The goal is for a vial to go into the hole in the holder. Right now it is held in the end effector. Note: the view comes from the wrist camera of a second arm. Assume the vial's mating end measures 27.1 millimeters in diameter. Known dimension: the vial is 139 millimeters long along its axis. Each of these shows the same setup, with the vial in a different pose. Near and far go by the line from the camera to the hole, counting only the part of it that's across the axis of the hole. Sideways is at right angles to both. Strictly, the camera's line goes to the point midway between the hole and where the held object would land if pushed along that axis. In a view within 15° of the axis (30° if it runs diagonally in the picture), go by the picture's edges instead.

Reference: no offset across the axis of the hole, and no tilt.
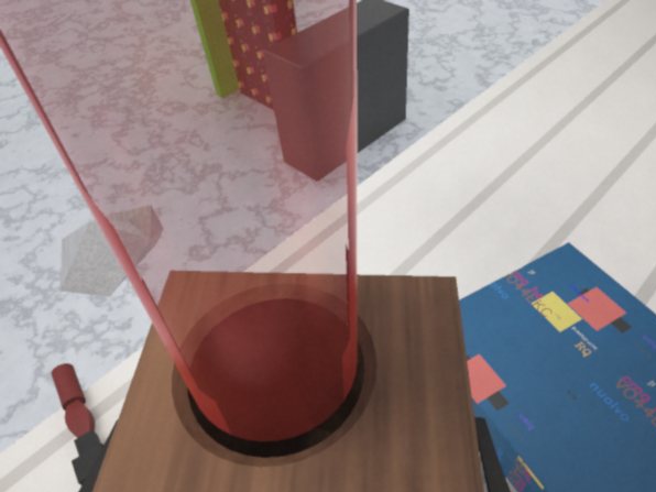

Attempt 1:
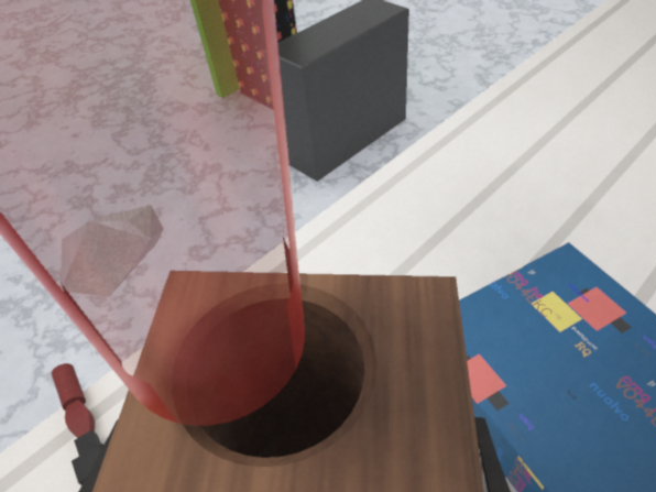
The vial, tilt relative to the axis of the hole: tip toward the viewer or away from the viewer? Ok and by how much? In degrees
5° away

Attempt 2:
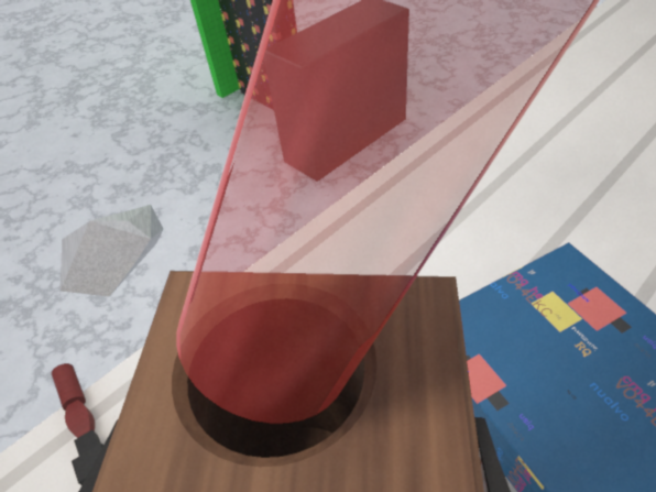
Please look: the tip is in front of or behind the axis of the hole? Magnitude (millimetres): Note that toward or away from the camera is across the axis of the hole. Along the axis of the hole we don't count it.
0.1 mm in front
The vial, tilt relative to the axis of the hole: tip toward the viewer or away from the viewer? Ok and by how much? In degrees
2° toward

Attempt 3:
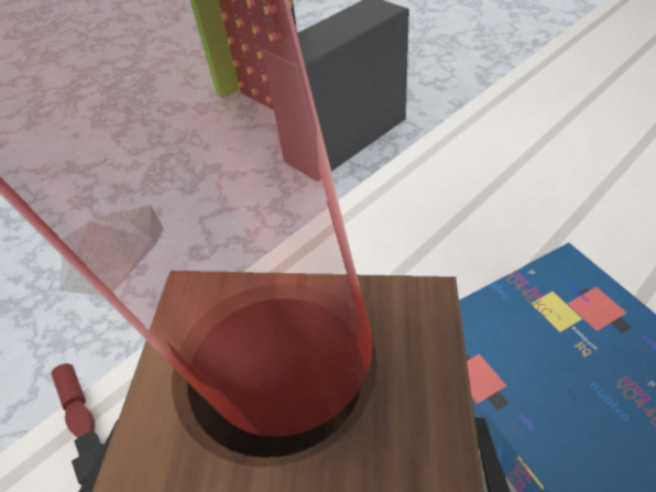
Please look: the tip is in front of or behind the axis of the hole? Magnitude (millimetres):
1.1 mm in front
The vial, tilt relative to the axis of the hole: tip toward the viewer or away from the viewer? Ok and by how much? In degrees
1° away

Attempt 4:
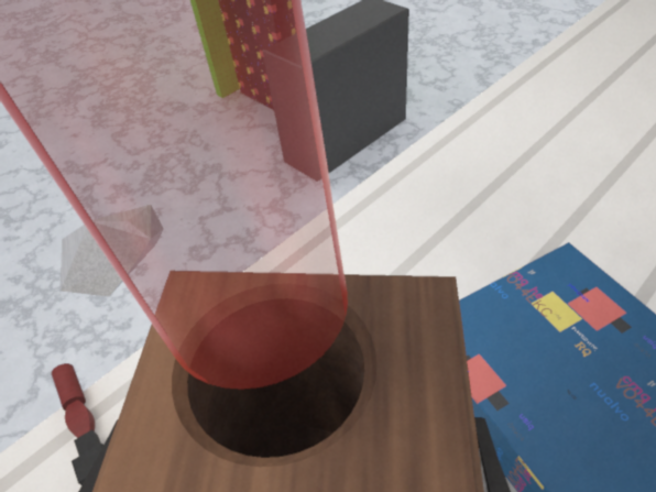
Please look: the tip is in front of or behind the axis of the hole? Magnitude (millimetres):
2.7 mm behind
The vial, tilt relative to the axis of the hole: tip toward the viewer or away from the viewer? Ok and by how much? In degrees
2° toward

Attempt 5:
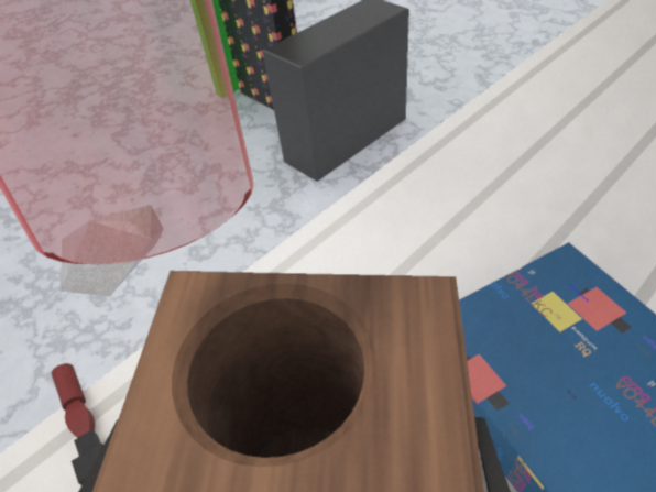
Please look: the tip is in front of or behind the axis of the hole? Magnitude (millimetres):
10.1 mm behind
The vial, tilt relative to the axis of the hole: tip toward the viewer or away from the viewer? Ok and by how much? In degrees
14° toward

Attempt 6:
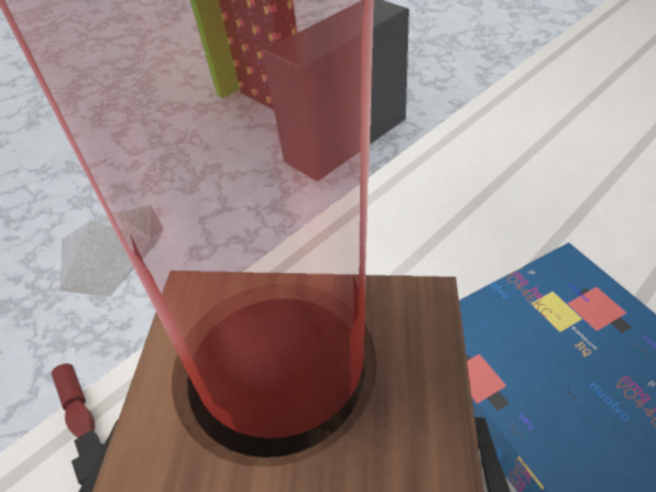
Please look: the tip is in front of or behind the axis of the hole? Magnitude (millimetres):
0.4 mm in front
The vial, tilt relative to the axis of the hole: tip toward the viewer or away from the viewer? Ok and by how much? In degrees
0°

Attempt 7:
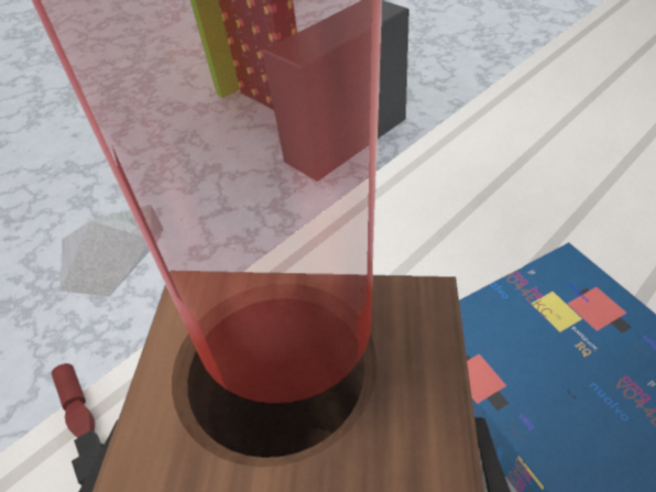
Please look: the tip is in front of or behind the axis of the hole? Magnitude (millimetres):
1.9 mm behind
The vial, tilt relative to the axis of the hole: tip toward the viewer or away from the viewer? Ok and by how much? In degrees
0°
